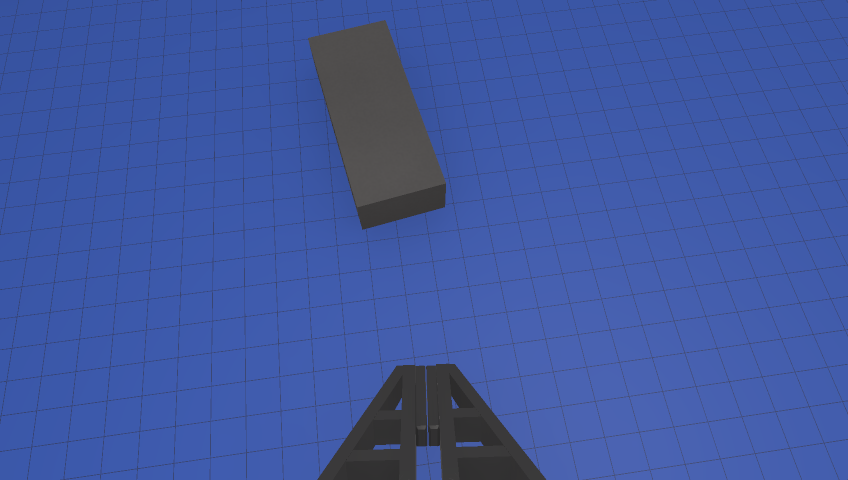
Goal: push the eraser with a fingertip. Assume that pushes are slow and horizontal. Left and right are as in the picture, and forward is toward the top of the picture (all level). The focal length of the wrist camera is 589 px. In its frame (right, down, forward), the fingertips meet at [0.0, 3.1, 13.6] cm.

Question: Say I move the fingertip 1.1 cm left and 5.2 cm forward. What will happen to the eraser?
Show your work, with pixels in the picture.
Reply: The push goes from [425, 373] to [385, 178].
In the picture, it goes mostly up.
The center of mass is at [374, 120]. Projected to the push's height, it's at [373, 116].
The push's line passes through the center of mass.
Pushing up, through the center of mass, slides it with almost no turn.
Answer: It slides along with almost no turn.
